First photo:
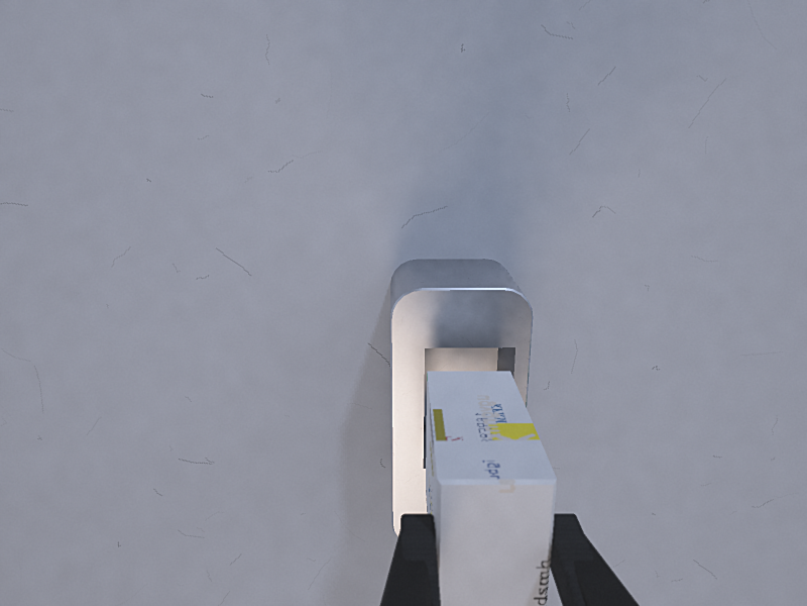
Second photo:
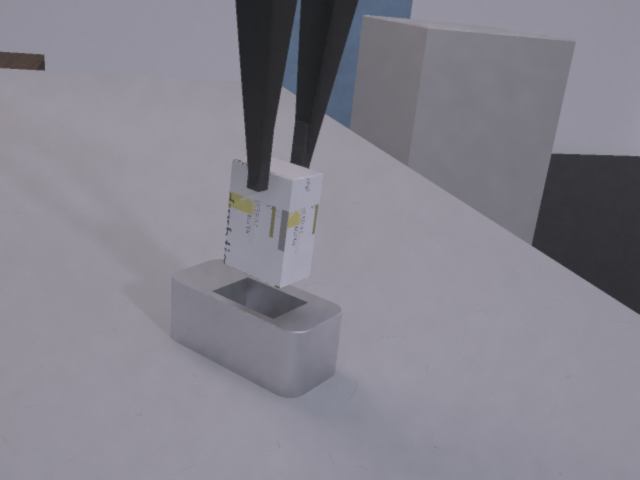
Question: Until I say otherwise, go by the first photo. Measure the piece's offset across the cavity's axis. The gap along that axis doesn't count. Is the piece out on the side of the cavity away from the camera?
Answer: No
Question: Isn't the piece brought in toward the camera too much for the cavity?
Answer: Yes
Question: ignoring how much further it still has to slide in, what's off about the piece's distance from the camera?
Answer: it's too close
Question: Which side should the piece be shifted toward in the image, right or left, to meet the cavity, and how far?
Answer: Right, 2 mm
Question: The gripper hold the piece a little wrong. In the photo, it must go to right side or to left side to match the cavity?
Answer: Right side
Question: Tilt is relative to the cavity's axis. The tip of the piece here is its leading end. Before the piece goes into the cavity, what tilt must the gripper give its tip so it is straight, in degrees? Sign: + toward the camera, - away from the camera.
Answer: +2°
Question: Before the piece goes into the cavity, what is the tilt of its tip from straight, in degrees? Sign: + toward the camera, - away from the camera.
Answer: -2°
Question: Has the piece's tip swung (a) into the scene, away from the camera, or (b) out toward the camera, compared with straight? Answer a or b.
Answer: a
